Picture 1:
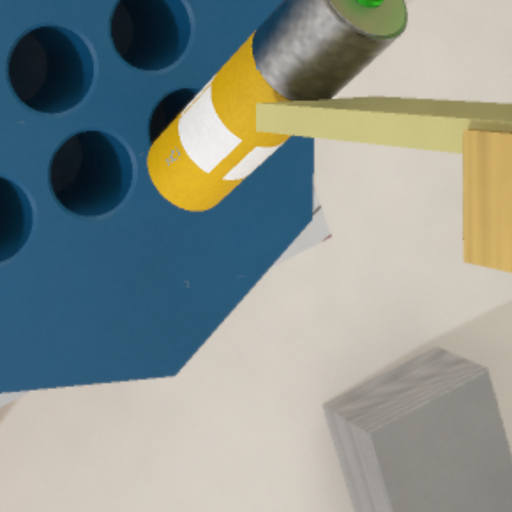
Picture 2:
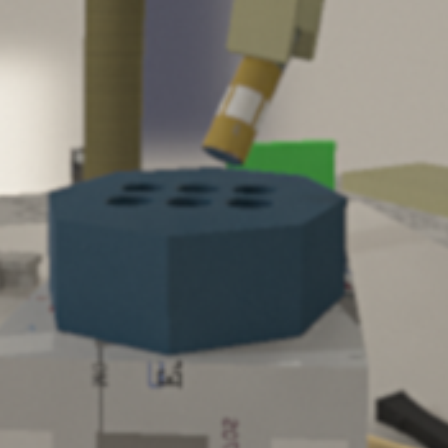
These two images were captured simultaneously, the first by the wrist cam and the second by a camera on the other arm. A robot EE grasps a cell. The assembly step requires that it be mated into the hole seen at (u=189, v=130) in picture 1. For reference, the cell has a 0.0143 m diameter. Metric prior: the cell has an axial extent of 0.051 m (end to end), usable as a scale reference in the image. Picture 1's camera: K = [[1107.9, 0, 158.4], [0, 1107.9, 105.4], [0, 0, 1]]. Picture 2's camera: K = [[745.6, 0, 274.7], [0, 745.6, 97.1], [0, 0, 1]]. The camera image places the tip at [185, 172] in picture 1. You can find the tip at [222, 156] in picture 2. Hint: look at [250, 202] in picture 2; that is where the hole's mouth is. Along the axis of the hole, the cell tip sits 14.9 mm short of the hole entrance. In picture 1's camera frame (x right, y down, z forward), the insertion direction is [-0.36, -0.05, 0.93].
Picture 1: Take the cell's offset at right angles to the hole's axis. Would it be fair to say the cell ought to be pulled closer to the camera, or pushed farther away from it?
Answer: pushed
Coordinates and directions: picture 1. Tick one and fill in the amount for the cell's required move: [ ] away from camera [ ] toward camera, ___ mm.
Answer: Away from camera, 5 mm
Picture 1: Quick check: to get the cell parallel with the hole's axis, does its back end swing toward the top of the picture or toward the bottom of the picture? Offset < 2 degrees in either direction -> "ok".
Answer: down
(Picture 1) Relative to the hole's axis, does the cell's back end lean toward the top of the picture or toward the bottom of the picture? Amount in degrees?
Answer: up, 34.7 degrees
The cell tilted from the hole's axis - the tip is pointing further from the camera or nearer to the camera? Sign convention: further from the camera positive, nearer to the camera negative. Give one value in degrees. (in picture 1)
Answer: -1.2
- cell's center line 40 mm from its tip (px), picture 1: [321, 36]
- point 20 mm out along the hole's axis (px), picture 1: [238, 139]
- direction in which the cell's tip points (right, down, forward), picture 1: [-0.44, 0.51, 0.74]
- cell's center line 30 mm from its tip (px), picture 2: [259, 75]
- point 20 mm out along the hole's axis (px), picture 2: [250, 139]
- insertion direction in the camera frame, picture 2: [-0.01, 1.00, 0.09]
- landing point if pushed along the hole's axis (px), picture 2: [222, 203]
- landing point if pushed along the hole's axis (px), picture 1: [153, 163]
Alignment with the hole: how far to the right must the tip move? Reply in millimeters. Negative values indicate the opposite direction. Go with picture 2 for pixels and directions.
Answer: 9
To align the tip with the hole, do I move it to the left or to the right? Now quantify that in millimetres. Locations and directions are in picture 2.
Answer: right, 9 mm
